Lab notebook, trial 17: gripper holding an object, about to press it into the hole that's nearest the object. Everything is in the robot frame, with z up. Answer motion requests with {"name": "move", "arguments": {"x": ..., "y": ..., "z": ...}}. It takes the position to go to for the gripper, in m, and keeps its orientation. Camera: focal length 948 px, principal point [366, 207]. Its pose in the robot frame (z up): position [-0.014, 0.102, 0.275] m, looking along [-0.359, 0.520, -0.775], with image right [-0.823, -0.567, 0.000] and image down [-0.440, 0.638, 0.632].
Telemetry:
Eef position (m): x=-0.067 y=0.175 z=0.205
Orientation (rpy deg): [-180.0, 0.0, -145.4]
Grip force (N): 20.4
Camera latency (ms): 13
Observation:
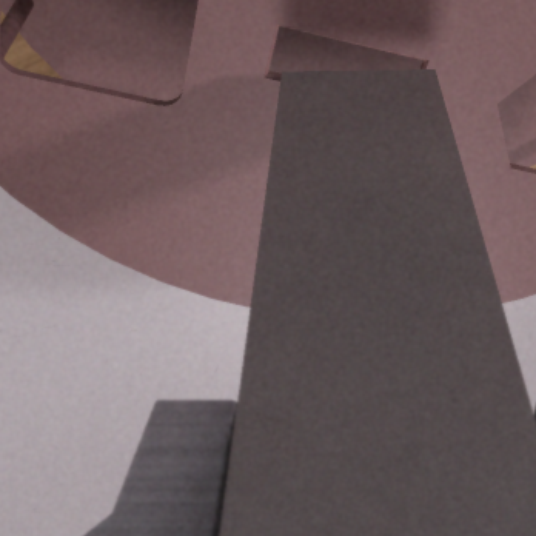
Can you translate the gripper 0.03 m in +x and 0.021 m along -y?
{"name": "move", "arguments": {"x": -0.037, "y": 0.154, "z": 0.205}}
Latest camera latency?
13 ms
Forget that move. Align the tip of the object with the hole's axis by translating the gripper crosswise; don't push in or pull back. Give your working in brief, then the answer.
Now at x=-0.067 y=0.175 z=0.205
Move by x=0.003 y=0.001 z=0.000
x: -0.067 + 0.003 = -0.064
y: 0.175 + 0.001 = 0.176
z: 0.205 + 0.000 = 0.205
Answer: {"name": "move", "arguments": {"x": -0.064, "y": 0.176, "z": 0.205}}
